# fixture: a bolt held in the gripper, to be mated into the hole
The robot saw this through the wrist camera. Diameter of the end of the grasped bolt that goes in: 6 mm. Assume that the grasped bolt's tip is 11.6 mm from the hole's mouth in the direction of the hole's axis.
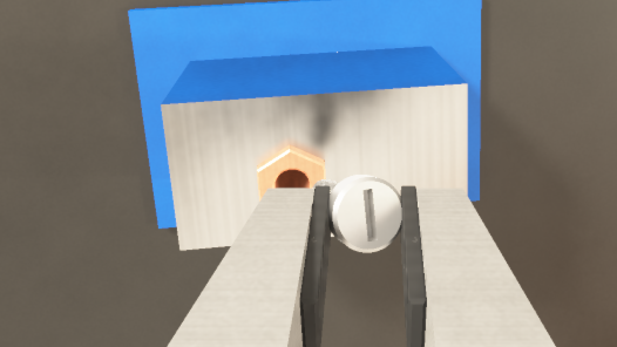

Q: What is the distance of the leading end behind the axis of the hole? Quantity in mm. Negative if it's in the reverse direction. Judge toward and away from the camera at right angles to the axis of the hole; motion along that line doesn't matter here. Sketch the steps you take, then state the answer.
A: Leading end at (324, 193), hole at (292, 186)
Gap along the axis ≈ 11.6 mm
Pushed straight in, it lands at (322, 170)
Its miss has a component of 14.0 px toward the viewer
Scale that way ≈ 4.33 px/mm
Offset = 14.0 / 4.33 = 3.2 mm
Answer: -3.2
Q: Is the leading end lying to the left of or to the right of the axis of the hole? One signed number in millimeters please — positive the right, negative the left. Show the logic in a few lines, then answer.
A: Leading end at (324, 193), hole at (292, 186)
Gap along the axis ≈ 11.6 mm
Pushed straight in, it lands at (322, 170)
Its miss has a component of 30.8 px to the right
Scale that way ≈ 4.71 px/mm
Offset = 30.8 / 4.71 = 6.5 mm
Answer: 6.5
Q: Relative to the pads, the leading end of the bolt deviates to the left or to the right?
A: left
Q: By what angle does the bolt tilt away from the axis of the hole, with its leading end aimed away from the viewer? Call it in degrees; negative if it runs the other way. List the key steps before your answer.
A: Leading end at (324, 193)
30 mm back along its center line: (368, 214)
If it were straight, that would be at (333, 278)
The difference has a component of 54.5 px toward the viewer
At about 5.9 px/mm, that's 54.5 / 5.9 = 9.2 mm
Its back end leans asin(9.2 / 30) = 18° that way, so its leading end points away from the viewer
Answer: 18
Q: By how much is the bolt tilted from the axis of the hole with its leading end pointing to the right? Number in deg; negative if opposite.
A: -11
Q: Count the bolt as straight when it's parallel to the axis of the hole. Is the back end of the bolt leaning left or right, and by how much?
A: Right, 11°
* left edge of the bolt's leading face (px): (310, 195)
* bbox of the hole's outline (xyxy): [274, 170, 309, 202]
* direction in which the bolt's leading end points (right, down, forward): [-0.29, 0.06, 0.95]
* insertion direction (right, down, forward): [-0.12, -0.26, 0.96]
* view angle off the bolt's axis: 14°
